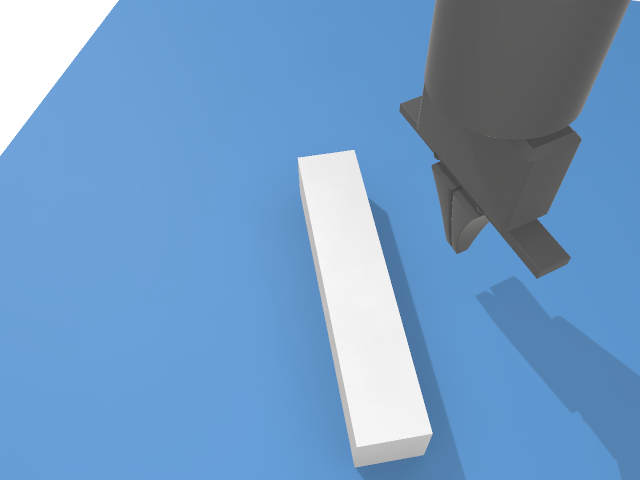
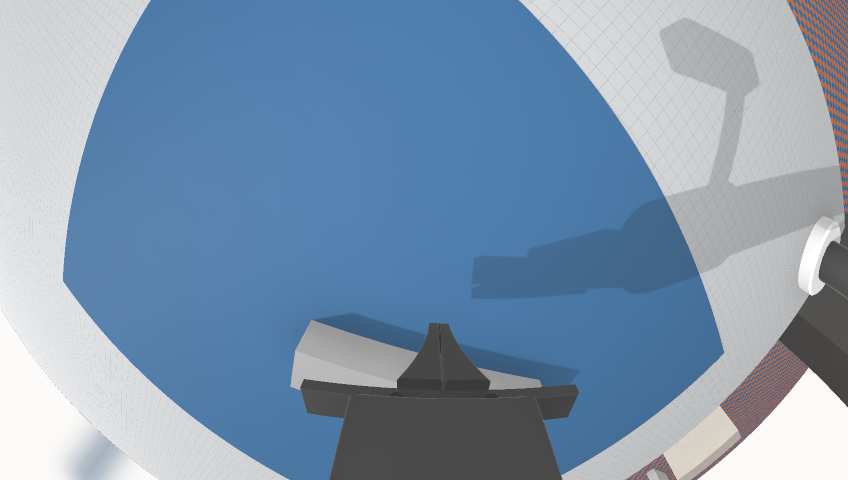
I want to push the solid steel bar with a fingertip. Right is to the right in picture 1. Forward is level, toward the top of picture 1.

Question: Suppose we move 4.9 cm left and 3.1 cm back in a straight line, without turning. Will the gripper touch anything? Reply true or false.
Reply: true
